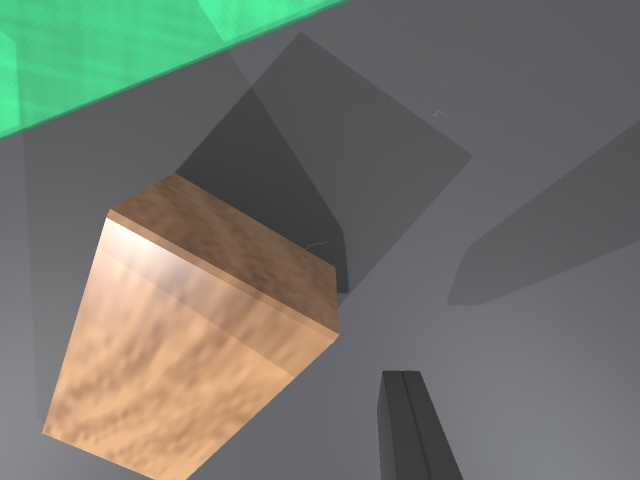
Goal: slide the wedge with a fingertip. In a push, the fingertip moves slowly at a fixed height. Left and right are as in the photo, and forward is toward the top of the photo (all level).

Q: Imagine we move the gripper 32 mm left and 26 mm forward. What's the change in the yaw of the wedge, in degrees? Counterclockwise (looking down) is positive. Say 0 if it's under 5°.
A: 18

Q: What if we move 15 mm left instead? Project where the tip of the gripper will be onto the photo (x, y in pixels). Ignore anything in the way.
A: (341, 385)

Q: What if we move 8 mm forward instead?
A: (399, 360)
